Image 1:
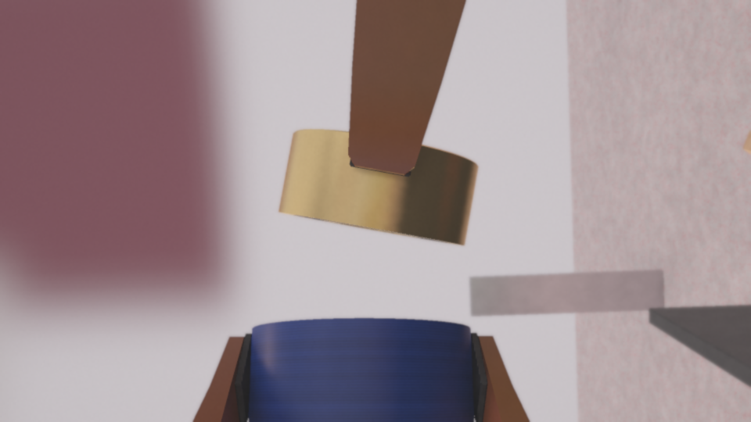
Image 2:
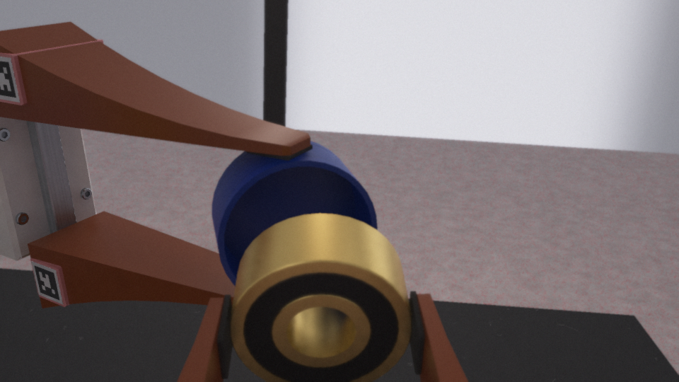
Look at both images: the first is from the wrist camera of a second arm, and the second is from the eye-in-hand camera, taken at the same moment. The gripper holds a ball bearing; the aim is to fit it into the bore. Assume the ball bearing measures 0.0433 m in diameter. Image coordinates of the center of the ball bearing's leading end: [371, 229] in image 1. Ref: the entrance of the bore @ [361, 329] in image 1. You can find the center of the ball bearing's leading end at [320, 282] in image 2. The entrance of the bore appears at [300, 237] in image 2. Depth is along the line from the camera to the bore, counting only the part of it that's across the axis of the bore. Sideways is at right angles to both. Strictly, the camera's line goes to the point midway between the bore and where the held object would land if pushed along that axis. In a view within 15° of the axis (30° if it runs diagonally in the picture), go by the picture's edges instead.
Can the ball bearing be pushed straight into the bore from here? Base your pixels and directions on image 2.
No. Swing the ball bearing's tail end 16 degrees right and 5 degrees towards the camera, pivoting on its leading end. Shift the ball bearing 2.4 mm towards the camera. Then slide it straight in.
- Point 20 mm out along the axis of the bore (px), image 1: [361, 241]
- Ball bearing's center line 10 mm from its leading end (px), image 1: [379, 186]
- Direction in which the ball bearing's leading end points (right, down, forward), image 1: [-0.18, 0.98, -0.04]
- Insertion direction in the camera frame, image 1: [0.00, 0.97, -0.26]
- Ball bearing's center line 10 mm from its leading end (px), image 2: [321, 308]
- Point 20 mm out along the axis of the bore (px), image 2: [315, 269]
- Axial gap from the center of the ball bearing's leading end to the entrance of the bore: 23.0 mm
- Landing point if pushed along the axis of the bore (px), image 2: [302, 244]
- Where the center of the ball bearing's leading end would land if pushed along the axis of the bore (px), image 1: [371, 330]
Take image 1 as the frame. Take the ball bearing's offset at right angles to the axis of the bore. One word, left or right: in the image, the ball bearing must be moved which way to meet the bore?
left
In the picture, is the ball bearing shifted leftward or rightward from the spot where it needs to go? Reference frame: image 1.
It's shifted rightward.
